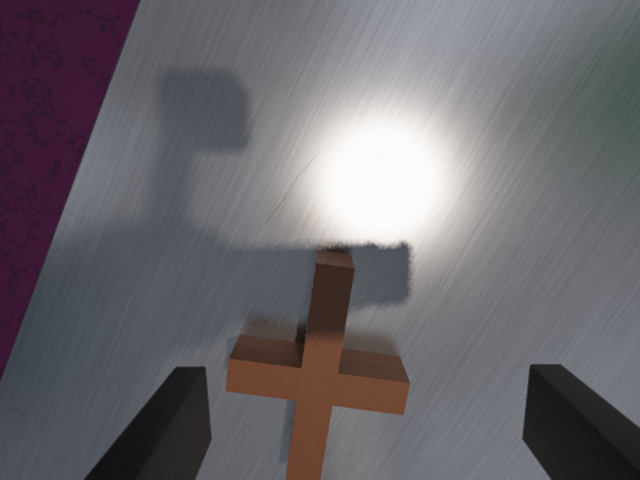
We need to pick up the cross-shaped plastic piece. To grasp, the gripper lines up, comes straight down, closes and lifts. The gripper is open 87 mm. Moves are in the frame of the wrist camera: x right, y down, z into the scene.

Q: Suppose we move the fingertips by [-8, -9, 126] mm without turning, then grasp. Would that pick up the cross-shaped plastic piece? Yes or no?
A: Yes
